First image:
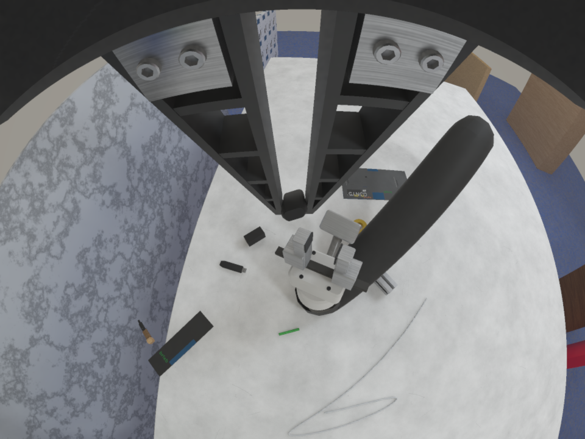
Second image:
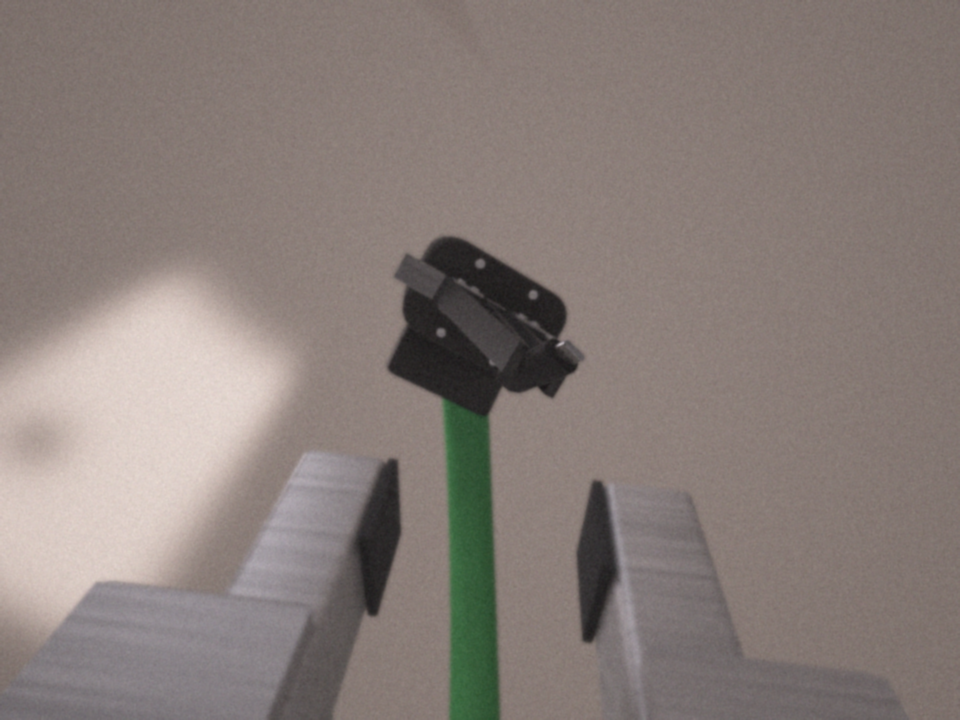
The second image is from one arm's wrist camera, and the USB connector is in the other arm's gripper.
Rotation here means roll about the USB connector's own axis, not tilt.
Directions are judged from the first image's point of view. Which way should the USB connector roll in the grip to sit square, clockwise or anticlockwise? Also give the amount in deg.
clockwise, 16 deg
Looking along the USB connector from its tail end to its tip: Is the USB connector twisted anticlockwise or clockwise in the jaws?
anticlockwise
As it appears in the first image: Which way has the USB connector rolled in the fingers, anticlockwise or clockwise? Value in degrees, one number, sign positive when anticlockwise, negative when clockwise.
16
